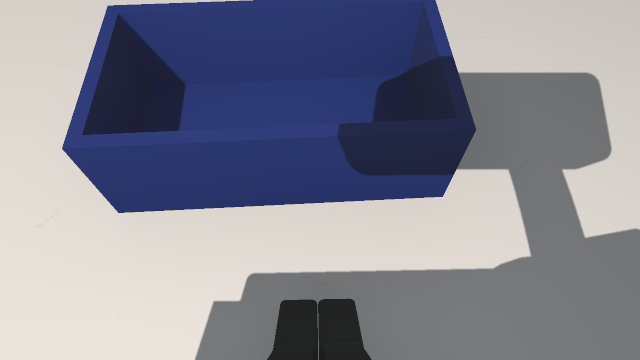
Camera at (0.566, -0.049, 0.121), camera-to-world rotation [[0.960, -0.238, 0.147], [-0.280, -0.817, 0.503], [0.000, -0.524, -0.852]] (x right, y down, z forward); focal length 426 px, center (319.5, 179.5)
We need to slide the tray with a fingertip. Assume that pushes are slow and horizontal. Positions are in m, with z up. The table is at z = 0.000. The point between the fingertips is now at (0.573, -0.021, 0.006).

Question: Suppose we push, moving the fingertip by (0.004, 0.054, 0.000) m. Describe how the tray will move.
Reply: It slides along with almost no turn.

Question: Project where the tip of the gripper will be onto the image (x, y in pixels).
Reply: (283, 153)

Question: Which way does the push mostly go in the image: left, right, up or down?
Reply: up

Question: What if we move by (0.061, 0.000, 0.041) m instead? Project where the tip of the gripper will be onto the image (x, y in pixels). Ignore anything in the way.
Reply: (606, 179)

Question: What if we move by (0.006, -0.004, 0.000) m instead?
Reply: (344, 322)
